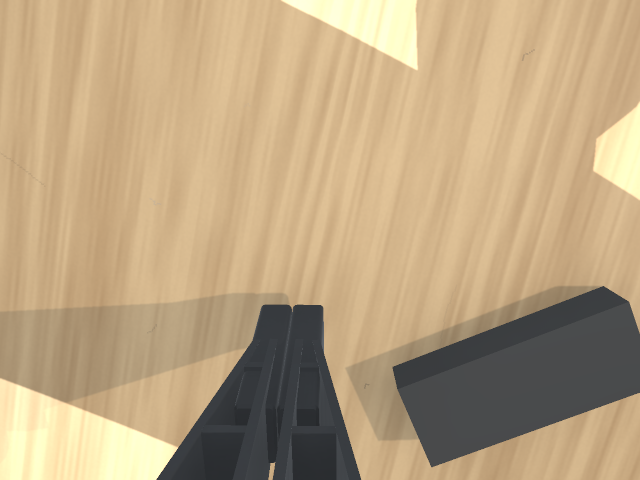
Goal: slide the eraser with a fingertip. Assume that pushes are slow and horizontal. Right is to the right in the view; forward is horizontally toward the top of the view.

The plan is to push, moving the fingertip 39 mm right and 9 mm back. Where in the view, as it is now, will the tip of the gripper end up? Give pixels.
(459, 364)

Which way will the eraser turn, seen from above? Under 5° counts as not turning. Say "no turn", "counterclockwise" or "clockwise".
counterclockwise

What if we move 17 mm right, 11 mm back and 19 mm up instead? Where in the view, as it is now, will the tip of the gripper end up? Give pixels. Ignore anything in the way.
(371, 414)

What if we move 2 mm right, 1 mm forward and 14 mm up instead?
(298, 349)
